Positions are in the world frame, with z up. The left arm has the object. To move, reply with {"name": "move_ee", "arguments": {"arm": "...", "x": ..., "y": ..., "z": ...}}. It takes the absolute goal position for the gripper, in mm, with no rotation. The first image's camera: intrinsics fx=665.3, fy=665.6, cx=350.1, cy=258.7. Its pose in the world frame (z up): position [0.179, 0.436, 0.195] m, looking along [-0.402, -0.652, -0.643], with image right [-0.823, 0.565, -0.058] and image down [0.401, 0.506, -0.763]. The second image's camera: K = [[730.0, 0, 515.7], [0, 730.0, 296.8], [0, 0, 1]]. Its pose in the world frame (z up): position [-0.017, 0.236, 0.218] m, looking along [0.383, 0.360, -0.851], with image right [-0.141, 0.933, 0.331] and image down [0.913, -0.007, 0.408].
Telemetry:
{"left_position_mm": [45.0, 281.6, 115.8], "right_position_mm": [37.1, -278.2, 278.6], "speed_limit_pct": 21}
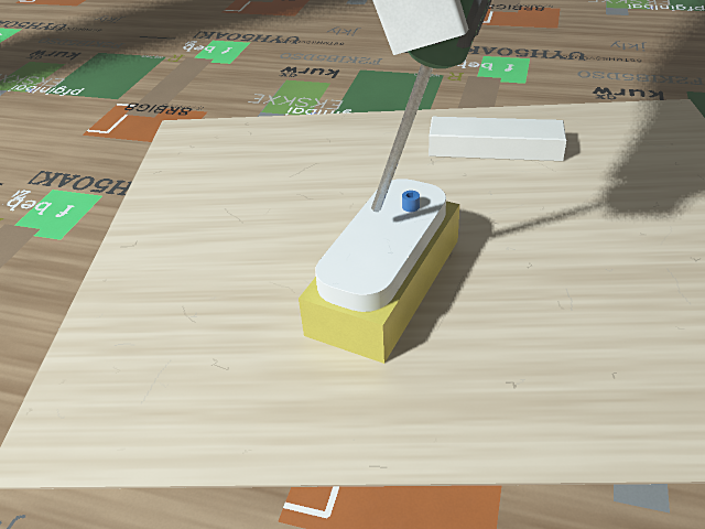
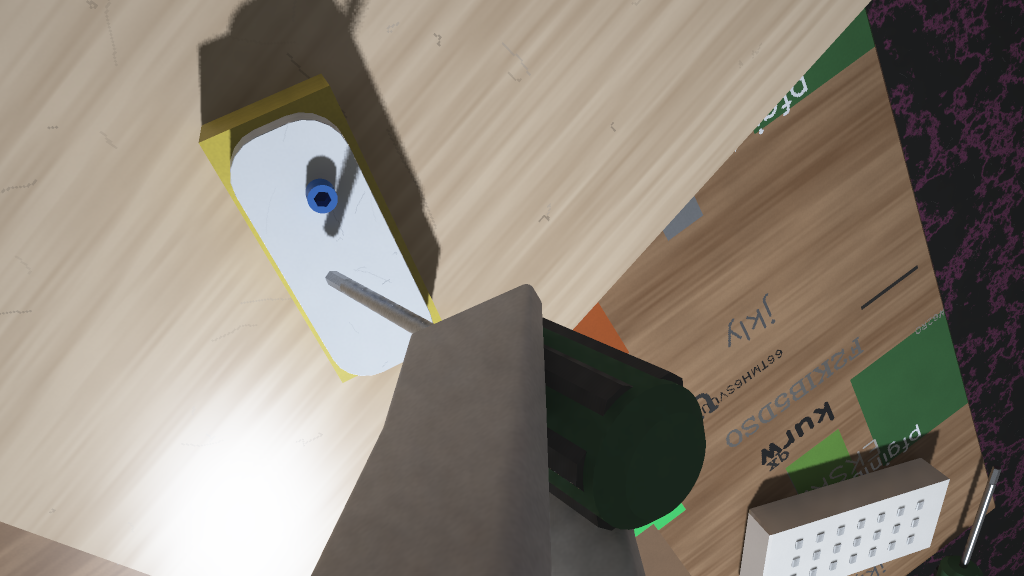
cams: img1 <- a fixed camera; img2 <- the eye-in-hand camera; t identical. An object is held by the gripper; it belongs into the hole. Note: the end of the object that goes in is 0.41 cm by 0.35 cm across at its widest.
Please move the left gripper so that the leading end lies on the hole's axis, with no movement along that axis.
{"name": "move_ee", "arguments": {"arm": "left", "x": 25.1, "y": 278.8, "z": 115.8}}
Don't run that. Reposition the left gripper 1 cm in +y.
{"name": "move_ee", "arguments": {"arm": "left", "x": 45.0, "y": 291.6, "z": 115.8}}
